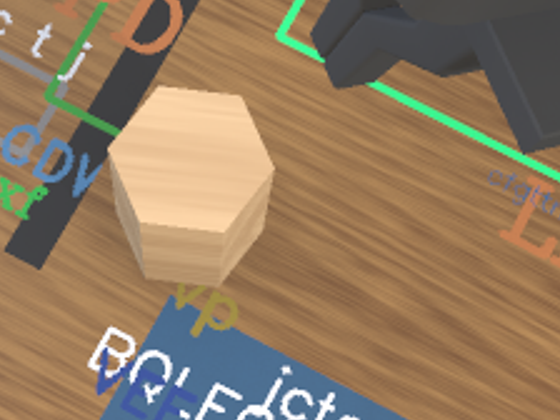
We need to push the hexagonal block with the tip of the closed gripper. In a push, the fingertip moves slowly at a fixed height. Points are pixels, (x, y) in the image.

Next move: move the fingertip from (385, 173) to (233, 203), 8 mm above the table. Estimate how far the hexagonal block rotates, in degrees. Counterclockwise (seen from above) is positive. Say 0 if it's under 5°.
0
